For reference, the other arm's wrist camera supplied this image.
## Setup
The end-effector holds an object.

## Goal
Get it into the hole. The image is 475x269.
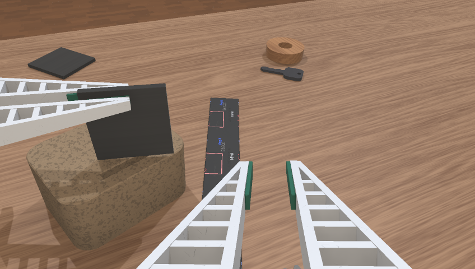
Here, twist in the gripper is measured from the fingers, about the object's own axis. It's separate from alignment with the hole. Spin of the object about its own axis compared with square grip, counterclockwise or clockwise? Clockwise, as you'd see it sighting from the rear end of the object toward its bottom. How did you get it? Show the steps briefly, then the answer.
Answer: Across its bottom, its midline runs from (98, 158) to (173, 151)
Square in the fingers, that would run from (97, 161) to (173, 148)
So it's rolled about 6° clockwise
=> clockwise
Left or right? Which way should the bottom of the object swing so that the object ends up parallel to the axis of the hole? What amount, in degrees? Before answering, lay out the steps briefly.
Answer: Bottom at (136, 154)
30 mm back along its center line: (127, 113)
If it were straight, that would be at (129, 112)
The difference has a component of 2.3 px left
At about 1.97 px/mm, that's 2.3 / 1.97 = 1.2 mm
Its rear end leans asin(1.2 / 30) = 2° that way, so its bottom points right
=> left, 2 degrees
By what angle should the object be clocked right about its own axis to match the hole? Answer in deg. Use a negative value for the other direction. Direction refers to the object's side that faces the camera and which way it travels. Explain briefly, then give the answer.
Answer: Across its bottom, its midline runs from (98, 158) to (173, 151)
Matched to the hole, that would run from (102, 173) to (166, 138)
So it's rolled about 35° left
=> 35
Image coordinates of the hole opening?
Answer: (136, 157)
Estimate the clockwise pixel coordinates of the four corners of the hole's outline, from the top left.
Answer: (100, 173), (165, 140), (170, 143), (104, 178)
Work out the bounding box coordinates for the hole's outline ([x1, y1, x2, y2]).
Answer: [100, 140, 170, 178]
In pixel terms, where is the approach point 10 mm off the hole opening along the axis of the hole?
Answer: (134, 144)
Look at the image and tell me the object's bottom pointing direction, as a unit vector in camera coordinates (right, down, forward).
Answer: [-0.02, 0.76, 0.66]
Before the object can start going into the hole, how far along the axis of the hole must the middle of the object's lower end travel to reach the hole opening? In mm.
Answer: 2.4 mm
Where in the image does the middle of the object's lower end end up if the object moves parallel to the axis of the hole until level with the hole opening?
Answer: (136, 157)
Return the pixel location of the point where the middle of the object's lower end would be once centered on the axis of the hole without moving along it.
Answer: (136, 154)
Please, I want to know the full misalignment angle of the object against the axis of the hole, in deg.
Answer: 2 degrees
